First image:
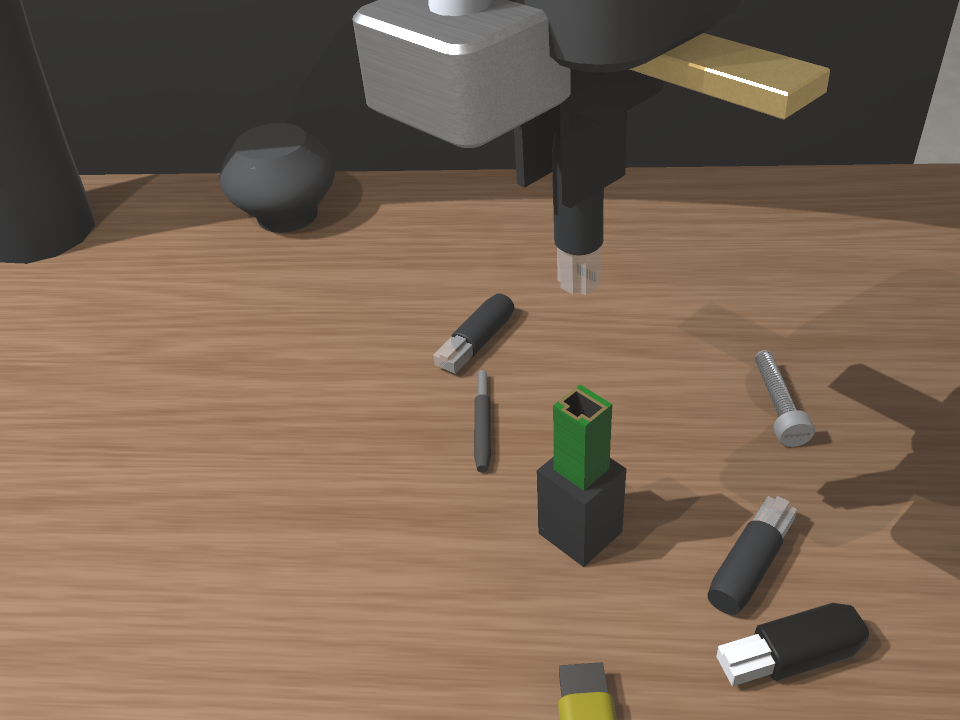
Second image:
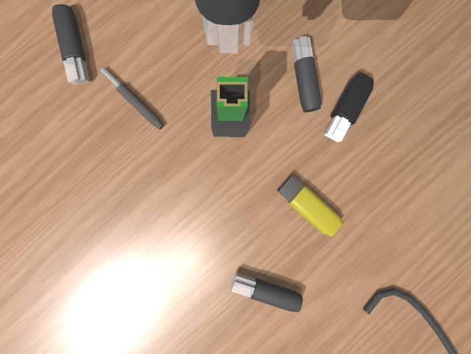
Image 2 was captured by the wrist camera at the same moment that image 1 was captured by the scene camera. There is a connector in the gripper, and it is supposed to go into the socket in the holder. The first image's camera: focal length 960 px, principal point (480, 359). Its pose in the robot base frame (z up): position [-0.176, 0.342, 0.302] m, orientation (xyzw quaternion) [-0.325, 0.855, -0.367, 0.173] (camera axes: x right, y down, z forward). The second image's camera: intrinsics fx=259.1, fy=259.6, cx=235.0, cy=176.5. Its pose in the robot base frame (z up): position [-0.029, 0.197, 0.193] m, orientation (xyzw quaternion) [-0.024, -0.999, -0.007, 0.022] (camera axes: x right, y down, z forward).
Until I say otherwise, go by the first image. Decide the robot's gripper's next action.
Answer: Move the connector 1.8 mm to the right and 1.7 mm nearer to the camera. Then push it straight in.
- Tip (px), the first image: (579, 283)
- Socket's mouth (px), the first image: (582, 404)
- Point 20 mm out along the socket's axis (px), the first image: (583, 361)
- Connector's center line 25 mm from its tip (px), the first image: (578, 213)
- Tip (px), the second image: (228, 33)
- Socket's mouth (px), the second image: (232, 91)
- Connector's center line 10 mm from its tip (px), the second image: (228, 10)
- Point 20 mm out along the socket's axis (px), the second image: (233, 75)
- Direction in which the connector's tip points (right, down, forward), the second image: [-0.01, 0.00, 1.00]
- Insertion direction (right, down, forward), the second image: [-0.04, -0.01, 1.00]
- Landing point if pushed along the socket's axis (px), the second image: (226, 91)
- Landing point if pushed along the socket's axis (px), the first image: (577, 401)
